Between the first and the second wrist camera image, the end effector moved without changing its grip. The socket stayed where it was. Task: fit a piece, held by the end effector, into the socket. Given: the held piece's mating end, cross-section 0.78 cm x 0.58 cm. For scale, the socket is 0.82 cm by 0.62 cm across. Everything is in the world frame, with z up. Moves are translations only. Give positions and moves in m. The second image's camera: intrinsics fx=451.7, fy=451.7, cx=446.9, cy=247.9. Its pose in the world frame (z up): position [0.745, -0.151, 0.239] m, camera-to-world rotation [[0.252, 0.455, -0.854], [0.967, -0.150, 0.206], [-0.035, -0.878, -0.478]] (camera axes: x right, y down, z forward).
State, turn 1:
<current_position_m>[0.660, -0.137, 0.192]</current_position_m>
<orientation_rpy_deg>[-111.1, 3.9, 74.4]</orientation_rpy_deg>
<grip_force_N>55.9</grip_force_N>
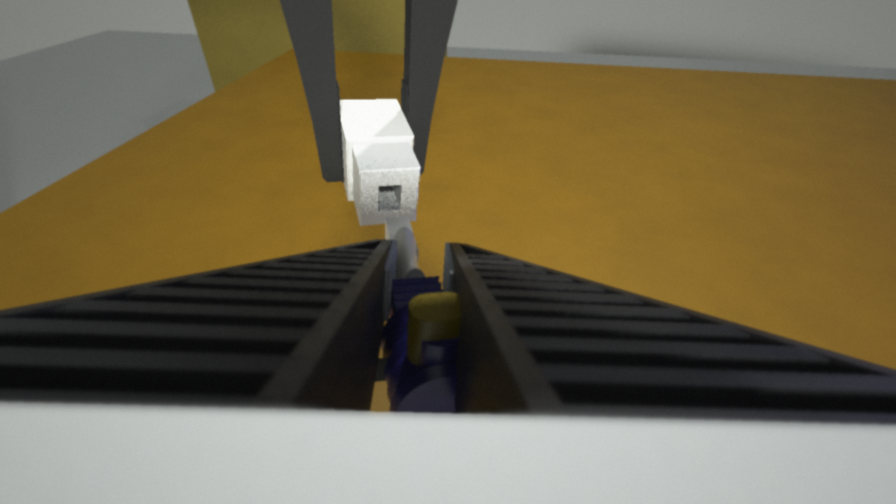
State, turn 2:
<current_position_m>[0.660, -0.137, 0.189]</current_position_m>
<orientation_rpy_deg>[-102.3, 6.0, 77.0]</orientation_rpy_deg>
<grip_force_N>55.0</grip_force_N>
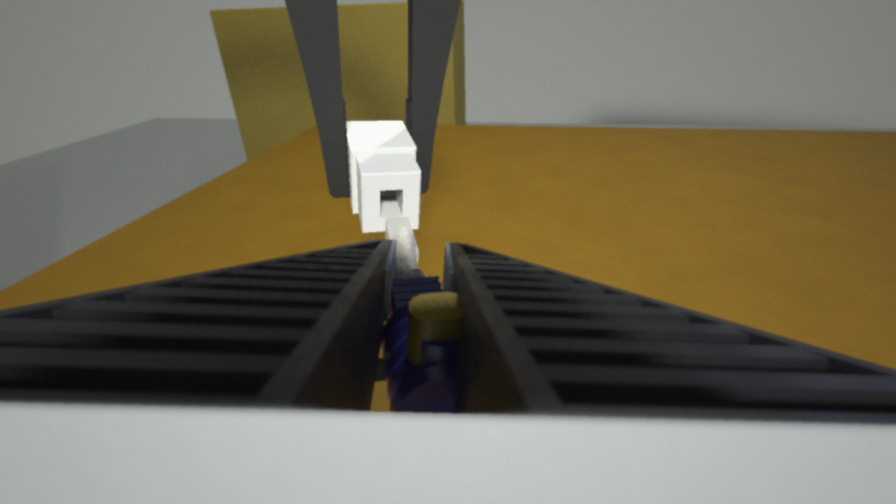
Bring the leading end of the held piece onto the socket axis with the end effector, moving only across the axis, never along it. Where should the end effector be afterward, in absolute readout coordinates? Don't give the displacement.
[0.660, -0.136, 0.190]
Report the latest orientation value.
[-102.3, 6.0, 77.0]
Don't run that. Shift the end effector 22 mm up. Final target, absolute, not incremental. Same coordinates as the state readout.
[0.660, -0.137, 0.211]
